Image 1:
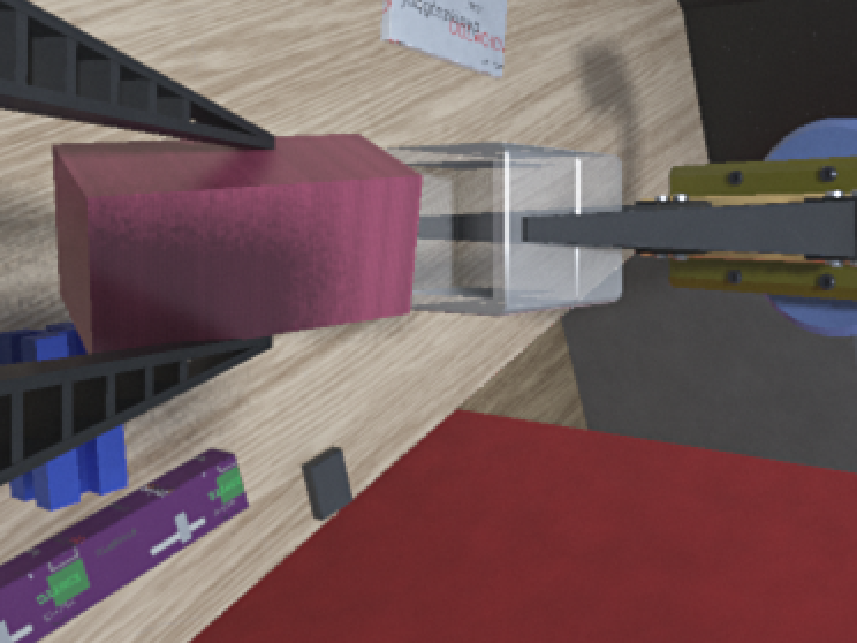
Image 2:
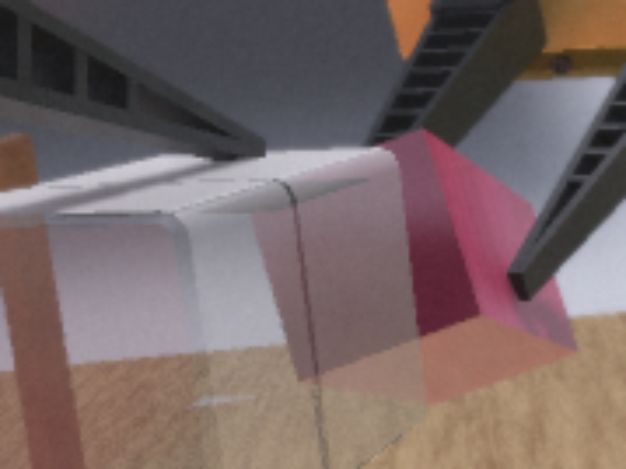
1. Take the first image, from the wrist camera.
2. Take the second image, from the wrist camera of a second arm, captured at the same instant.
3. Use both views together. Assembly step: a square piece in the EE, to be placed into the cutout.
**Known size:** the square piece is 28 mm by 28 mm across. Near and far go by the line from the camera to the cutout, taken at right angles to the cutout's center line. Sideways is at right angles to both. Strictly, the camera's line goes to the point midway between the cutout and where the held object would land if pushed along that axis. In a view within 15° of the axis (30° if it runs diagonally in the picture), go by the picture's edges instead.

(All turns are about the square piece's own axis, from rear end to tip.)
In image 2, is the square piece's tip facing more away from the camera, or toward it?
Toward
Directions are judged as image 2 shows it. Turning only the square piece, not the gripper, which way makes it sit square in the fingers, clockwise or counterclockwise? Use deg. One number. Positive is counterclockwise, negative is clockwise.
-21
